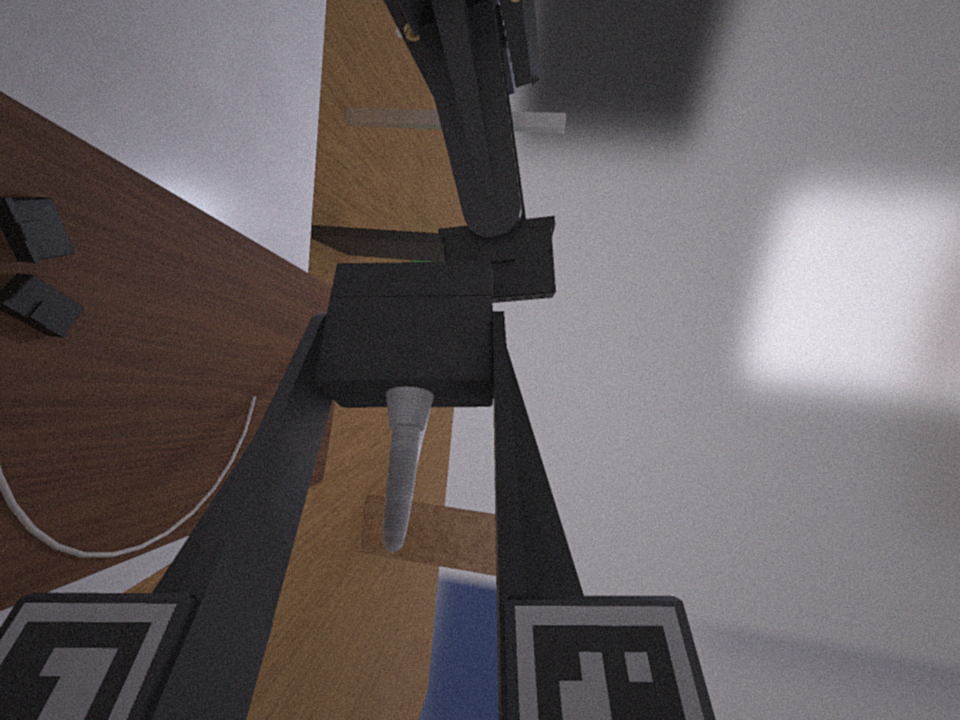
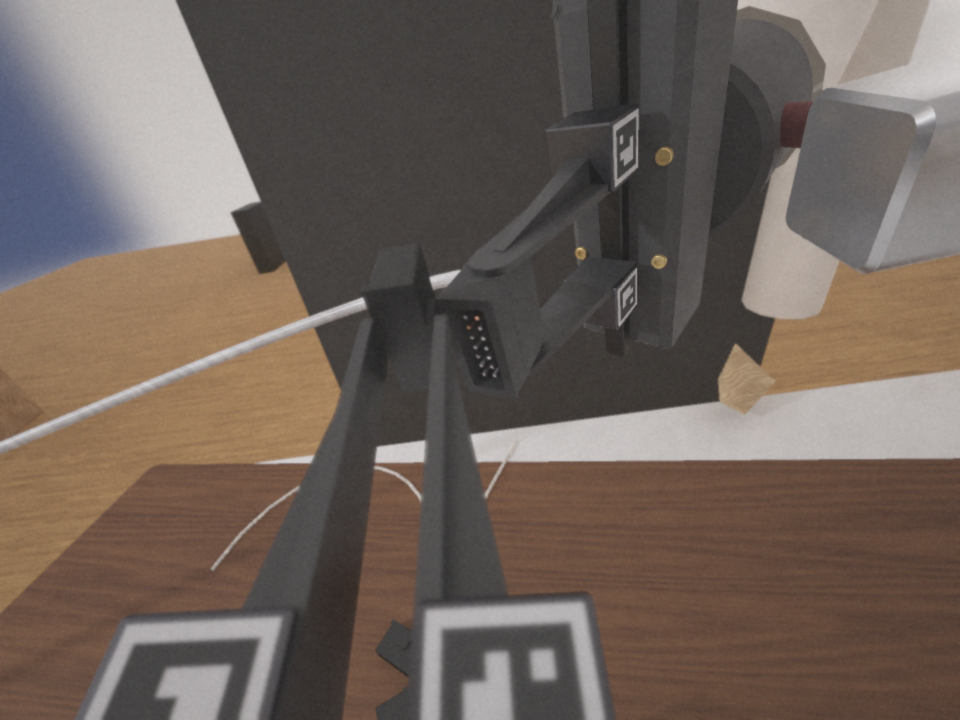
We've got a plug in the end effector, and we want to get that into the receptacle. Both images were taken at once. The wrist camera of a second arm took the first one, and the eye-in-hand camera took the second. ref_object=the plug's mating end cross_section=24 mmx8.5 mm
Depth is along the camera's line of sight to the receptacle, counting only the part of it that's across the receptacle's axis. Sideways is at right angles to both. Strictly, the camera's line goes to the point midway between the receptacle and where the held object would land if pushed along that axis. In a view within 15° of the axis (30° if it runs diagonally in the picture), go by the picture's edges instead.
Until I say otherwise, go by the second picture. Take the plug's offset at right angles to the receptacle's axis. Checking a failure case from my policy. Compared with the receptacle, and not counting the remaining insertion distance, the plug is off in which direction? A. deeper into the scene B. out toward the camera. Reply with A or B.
B

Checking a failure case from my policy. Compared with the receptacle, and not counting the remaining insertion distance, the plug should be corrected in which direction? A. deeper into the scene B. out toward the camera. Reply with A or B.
A

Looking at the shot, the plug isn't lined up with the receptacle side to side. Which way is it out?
Left

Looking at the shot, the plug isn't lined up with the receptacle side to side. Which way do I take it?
Right

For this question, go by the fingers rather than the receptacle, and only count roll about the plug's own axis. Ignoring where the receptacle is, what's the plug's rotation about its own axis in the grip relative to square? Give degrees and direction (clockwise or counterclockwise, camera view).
6° counterclockwise

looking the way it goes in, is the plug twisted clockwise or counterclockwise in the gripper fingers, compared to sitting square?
counterclockwise

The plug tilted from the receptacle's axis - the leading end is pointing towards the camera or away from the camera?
Away

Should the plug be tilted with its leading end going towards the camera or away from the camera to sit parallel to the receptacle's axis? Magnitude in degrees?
Towards, 16 degrees

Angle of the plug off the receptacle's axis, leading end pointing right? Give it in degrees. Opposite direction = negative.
-21

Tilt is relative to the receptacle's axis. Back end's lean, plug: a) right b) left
a

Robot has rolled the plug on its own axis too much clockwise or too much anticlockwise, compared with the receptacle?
clockwise

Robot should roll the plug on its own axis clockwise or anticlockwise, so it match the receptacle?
anticlockwise
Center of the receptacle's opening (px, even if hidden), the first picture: x=419, y=284
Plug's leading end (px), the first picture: x=502, y=300
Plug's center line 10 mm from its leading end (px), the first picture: x=498, y=256
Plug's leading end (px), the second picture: x=415, y=295
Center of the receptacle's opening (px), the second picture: x=478, y=352
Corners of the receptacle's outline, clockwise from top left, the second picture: x=446, y=308, x=482, y=310, x=505, y=390, x=474, y=385
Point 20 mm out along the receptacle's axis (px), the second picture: x=438, y=414
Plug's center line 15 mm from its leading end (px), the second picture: x=408, y=340
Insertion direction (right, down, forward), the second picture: [0.41, -0.66, 0.63]
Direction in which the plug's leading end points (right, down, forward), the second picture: [-0.03, -0.69, 0.73]
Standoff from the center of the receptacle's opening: 3 mm
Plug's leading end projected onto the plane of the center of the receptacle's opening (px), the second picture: x=421, y=289
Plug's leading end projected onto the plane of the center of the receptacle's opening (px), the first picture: x=502, y=309
